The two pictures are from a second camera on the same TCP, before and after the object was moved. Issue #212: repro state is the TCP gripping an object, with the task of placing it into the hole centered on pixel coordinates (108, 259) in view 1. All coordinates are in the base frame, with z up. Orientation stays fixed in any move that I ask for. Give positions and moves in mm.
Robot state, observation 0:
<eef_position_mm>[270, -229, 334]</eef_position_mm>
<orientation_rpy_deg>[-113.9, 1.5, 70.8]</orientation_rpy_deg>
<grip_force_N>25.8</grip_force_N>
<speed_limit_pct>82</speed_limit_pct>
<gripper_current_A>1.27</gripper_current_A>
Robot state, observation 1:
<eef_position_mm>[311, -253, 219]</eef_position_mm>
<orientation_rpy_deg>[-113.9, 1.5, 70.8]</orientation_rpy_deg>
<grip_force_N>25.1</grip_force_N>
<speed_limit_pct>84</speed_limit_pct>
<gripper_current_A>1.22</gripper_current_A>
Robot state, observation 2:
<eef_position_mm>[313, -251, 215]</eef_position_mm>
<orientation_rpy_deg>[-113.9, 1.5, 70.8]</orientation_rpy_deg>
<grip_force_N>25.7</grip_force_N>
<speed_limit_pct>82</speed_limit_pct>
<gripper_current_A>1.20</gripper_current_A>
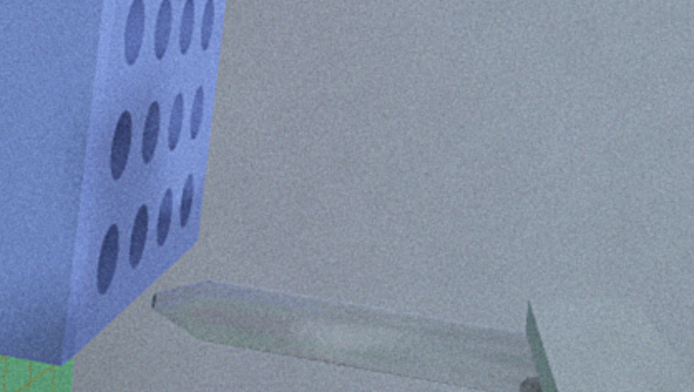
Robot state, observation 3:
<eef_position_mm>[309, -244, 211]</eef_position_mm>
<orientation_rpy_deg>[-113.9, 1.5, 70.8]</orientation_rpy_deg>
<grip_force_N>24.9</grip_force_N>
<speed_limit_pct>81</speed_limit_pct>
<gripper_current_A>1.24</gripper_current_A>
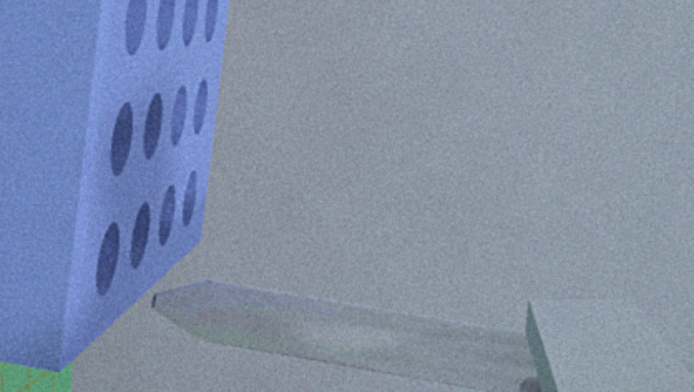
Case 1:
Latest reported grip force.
24.9 N
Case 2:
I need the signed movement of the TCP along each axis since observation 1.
[-2, 9, -8]
